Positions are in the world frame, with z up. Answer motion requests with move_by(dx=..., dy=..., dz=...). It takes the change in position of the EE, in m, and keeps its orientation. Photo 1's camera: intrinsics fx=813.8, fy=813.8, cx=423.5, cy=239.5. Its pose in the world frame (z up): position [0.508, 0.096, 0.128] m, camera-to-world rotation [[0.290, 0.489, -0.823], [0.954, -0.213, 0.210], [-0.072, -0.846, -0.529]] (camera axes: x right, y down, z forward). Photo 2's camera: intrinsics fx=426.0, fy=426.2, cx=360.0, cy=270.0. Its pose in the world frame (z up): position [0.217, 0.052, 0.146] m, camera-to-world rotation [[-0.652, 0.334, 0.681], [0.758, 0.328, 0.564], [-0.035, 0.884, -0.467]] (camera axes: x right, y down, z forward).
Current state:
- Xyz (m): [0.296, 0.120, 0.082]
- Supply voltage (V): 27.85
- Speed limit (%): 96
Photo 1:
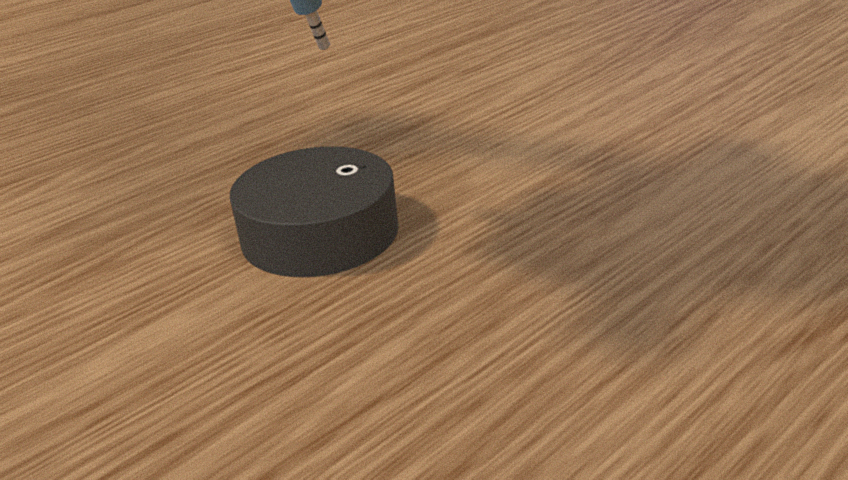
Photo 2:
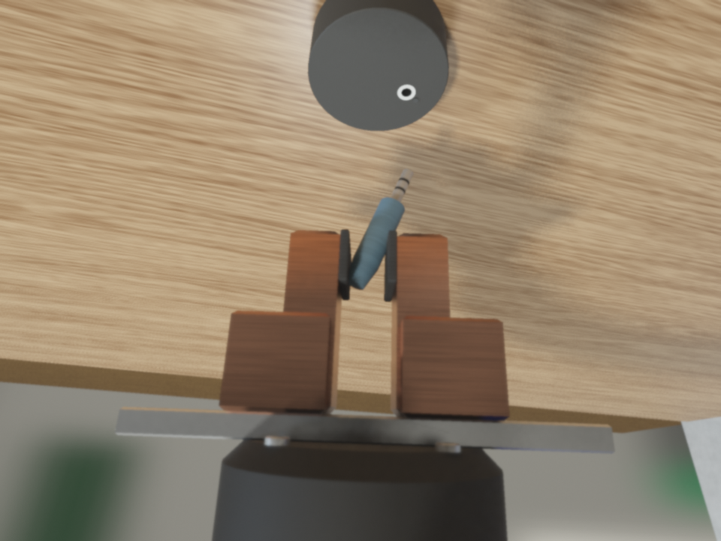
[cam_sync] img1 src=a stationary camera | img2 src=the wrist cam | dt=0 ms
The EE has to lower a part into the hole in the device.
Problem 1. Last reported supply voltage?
27.85 V
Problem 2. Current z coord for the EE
0.082 m
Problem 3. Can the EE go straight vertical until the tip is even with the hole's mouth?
move_by(dx=0.000, dy=0.000, dz=-0.038)
